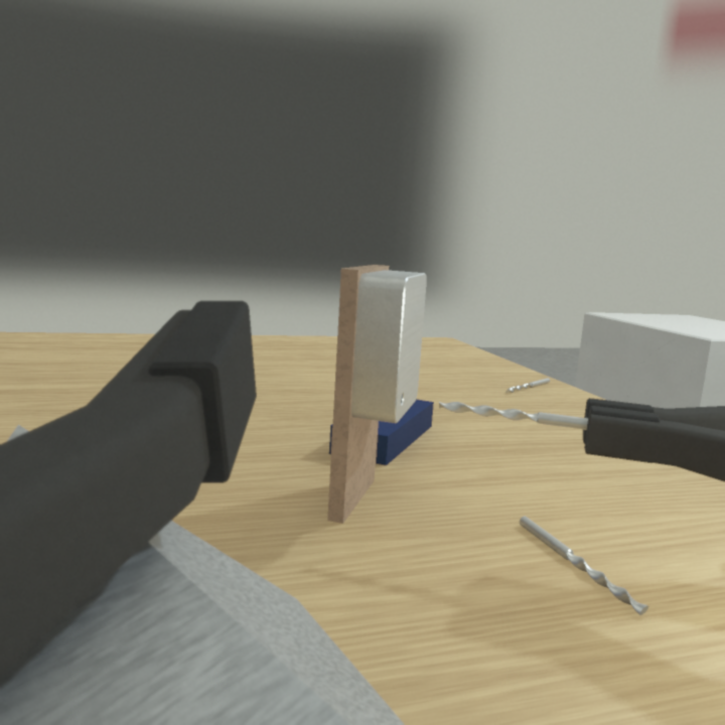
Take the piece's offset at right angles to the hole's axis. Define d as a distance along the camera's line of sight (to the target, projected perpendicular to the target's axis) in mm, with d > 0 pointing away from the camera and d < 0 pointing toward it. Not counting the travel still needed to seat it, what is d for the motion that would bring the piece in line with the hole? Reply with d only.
4
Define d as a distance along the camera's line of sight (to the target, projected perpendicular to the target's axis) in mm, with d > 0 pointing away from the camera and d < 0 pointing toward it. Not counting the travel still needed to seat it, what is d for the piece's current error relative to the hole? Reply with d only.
-4
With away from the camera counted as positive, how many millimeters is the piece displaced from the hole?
-4 mm
